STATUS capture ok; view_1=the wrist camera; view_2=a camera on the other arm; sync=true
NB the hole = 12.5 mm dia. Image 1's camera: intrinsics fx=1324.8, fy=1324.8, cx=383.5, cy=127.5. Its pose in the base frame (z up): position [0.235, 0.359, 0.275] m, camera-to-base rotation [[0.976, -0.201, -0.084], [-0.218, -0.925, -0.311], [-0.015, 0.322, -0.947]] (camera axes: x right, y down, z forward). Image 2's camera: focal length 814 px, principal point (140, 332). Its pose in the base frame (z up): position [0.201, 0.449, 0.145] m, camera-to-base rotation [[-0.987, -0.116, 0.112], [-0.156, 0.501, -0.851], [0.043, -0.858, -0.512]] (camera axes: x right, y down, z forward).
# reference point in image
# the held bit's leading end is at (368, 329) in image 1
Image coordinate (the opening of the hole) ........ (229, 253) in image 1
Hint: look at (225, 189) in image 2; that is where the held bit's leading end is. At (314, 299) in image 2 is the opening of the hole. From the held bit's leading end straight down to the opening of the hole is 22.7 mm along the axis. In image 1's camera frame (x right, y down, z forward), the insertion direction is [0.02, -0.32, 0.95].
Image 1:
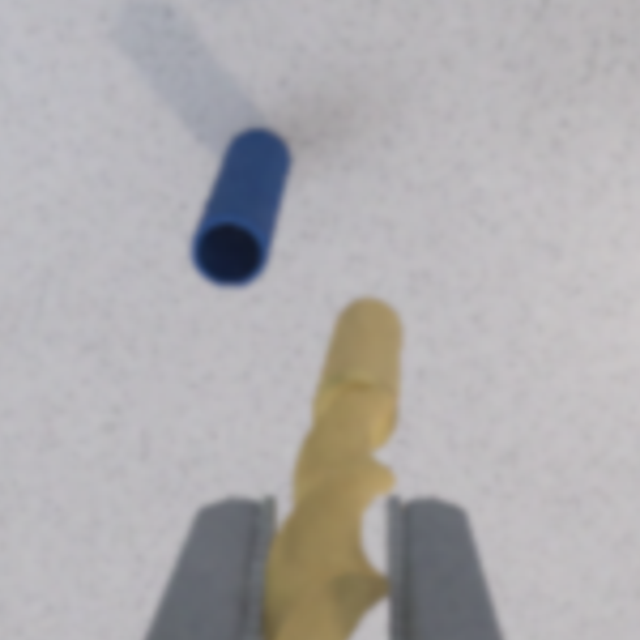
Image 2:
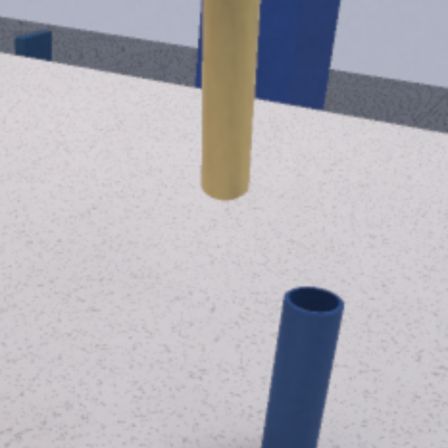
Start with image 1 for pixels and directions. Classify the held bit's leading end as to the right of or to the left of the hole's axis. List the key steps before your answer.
Leading end at (368, 329), hole at (229, 253)
Gap along the axis ≈ 22.7 mm
Pushed straight in, it lands at (371, 273)
Its miss has a component of 143.5 px to the right
Scale that way ≈ 5.39 px/mm
Offset = 143.5 / 5.39 = 26.6 mm
Answer: Right
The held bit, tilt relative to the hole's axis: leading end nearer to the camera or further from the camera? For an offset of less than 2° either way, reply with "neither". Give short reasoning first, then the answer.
If it were straight, the held bit would be seen about 27° from end-on
It's seen about 13° from end-on
Its tail end leans 27 - 13 = 14° nearer to the camera, so its leading end points further from the camera
Answer: Further
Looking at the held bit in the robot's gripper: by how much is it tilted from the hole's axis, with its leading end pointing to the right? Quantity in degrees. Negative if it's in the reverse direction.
3
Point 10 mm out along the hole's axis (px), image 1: (222, 276)
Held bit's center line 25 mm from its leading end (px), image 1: (362, 366)
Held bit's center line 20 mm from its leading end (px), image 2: (227, 116)
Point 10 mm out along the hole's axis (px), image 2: (320, 263)
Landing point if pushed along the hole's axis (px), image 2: (216, 272)
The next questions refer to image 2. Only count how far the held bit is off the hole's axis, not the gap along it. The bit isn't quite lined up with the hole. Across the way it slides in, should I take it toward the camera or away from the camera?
toward
